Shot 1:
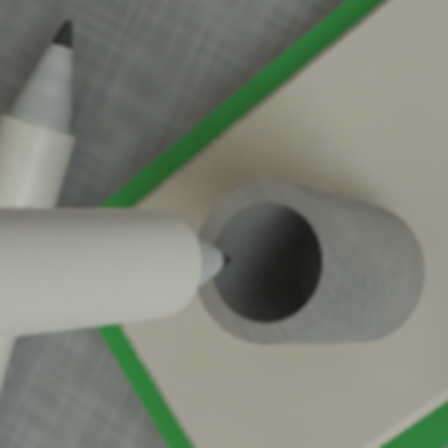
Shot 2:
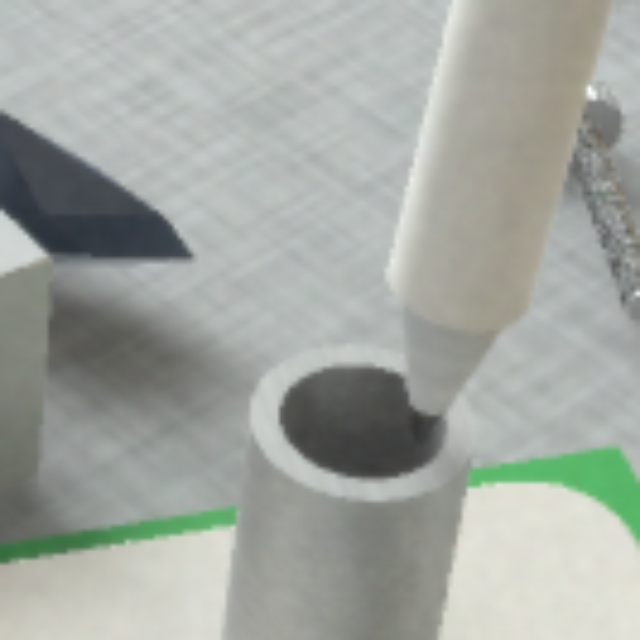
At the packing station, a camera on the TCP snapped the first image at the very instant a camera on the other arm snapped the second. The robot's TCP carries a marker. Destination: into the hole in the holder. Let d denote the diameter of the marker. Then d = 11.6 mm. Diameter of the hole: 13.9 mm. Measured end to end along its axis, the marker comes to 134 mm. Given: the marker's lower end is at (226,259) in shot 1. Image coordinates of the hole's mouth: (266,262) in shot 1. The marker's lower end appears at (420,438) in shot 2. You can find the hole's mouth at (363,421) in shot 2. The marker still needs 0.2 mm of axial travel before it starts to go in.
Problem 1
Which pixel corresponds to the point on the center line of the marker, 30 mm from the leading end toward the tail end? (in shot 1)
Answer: (81,267)
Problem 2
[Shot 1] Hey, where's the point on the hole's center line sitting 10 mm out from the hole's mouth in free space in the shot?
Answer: (229,258)
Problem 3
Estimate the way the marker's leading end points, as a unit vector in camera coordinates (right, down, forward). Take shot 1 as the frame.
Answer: [0.46, -0.07, 0.89]
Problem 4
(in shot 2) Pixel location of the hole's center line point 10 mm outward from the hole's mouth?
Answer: (377,331)
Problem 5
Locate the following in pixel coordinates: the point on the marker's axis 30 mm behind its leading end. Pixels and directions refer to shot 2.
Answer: (495,145)
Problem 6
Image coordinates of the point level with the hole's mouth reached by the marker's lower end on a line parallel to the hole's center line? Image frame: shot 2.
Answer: (419,440)
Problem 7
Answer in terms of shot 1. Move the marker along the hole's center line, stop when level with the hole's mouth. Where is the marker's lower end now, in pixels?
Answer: (226,259)
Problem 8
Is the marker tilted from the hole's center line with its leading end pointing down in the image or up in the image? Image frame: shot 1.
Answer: up
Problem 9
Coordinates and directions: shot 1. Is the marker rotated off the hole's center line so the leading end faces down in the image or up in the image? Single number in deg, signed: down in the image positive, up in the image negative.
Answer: -4.5
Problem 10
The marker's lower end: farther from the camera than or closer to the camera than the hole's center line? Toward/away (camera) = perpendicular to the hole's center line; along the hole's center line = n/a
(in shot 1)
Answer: farther
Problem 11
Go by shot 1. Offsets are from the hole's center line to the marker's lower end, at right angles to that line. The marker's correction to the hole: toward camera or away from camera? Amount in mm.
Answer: Toward camera, 5.0 mm.
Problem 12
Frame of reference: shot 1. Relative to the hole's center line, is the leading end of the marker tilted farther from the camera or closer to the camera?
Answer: closer
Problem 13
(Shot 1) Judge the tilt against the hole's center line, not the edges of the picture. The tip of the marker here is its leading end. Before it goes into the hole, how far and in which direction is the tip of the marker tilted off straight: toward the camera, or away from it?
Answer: 2.6° toward the camera
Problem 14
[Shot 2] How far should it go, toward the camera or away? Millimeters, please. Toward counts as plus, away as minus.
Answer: -1.2 mm
